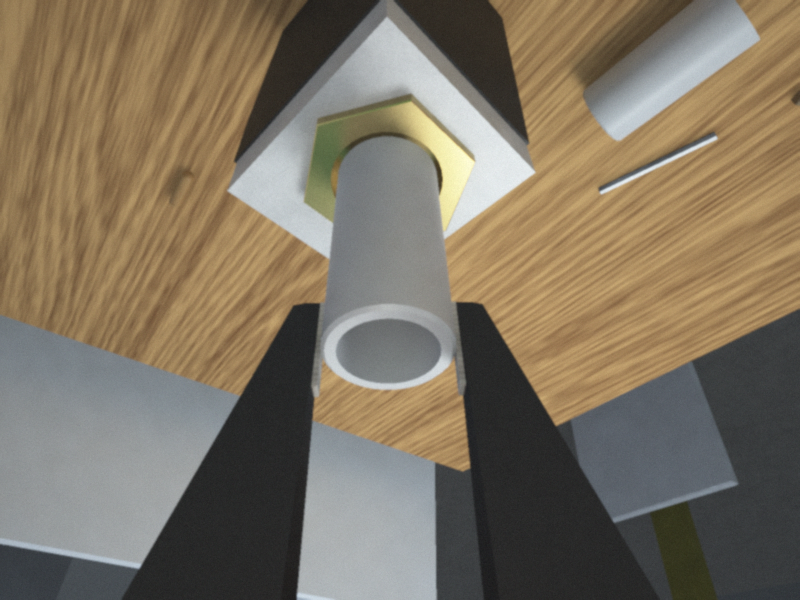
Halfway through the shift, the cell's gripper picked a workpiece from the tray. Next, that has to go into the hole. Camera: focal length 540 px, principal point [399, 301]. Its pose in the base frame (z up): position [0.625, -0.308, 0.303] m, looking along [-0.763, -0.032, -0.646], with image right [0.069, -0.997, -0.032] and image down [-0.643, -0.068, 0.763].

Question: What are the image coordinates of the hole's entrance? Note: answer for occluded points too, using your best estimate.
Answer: [386, 183]

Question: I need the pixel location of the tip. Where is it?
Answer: [387, 181]

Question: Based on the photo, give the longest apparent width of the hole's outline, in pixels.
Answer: 112 px

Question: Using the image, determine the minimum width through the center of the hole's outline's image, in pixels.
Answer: 94 px

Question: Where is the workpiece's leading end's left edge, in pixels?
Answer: [338, 181]

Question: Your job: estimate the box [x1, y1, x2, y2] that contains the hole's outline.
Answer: [330, 132, 442, 226]

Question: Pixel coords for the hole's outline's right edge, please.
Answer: [442, 182]

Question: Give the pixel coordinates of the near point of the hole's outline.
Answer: [386, 132]

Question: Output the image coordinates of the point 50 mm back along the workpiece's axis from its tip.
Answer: [388, 279]

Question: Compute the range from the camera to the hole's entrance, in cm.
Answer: 20.0 cm

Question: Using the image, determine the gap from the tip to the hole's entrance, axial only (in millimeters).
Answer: 2 mm

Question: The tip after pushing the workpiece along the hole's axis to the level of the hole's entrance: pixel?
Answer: [387, 178]

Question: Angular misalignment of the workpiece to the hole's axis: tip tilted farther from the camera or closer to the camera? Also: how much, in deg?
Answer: 0°

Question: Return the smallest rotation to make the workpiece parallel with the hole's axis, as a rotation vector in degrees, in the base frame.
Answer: [0, 0, 0]

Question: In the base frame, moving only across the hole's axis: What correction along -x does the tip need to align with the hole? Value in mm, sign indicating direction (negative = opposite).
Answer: 2

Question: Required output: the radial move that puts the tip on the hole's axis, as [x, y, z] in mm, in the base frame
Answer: [-1.8, 0.1, 0.1]

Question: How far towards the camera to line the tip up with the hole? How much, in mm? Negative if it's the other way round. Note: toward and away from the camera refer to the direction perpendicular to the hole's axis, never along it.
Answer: -2

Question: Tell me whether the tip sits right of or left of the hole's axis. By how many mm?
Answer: 0 mm

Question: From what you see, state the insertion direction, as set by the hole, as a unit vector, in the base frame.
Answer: [-0.05, 0.05, -1.00]

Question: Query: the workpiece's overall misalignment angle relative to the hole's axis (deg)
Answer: 0°
